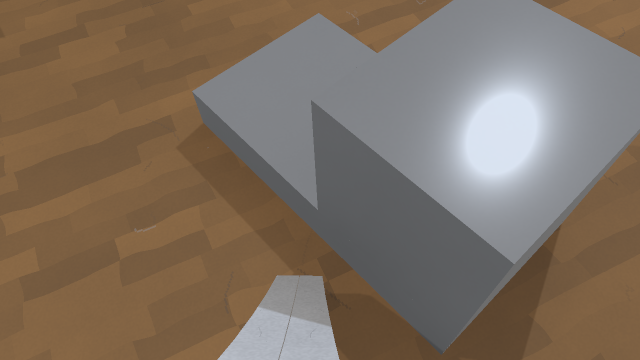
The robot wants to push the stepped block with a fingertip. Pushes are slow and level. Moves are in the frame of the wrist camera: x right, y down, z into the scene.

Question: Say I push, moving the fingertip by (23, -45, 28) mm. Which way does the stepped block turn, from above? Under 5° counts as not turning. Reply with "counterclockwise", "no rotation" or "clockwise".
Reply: clockwise

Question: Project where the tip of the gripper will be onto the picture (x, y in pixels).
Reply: (371, 137)

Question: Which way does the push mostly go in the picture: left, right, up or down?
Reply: up

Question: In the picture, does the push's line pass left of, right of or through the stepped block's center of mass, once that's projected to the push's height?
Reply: Left of it
